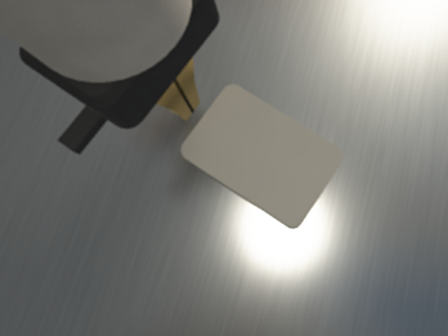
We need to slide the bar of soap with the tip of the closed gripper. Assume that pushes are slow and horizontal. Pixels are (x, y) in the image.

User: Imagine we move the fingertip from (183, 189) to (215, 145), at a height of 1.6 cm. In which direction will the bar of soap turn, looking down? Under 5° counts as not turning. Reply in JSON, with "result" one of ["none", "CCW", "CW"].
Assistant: {"result": "CW"}
